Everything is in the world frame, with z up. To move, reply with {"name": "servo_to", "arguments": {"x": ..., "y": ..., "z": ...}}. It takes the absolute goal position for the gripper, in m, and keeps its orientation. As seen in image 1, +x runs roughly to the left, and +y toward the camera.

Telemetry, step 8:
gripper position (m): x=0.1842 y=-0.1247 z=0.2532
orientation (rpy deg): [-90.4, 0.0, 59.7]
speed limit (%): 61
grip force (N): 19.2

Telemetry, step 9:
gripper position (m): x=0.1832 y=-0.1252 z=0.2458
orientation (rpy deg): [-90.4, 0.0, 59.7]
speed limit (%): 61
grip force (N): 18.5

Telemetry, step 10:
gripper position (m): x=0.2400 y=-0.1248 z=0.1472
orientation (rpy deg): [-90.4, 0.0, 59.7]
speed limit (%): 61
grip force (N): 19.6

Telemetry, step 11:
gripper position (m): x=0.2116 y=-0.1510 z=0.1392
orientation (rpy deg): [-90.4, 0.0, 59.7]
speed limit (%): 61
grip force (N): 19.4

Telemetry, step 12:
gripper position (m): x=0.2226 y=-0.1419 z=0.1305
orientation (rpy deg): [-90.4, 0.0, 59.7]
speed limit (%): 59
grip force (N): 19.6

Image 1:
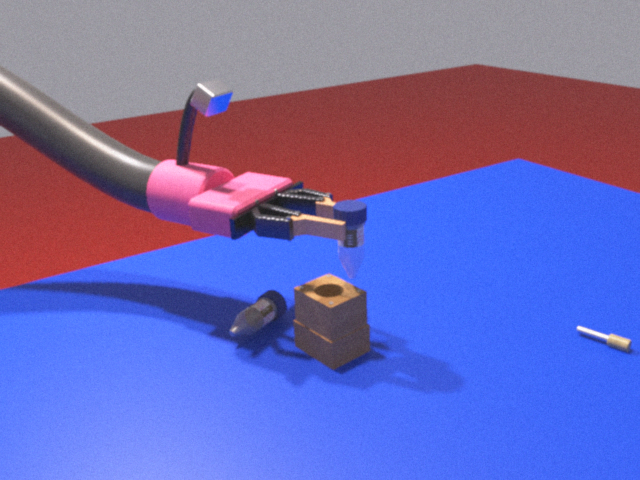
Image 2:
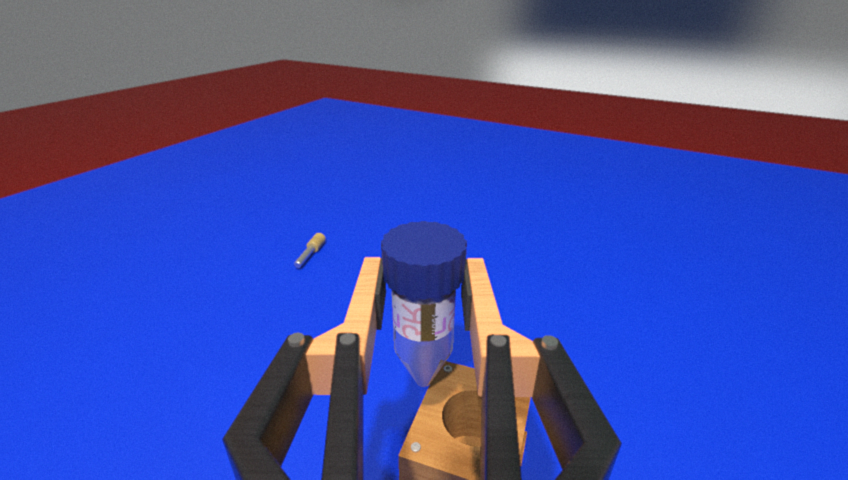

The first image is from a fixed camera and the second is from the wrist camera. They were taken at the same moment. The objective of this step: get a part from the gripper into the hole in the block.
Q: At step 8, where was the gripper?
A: x=0.1842 y=-0.1247 z=0.2532
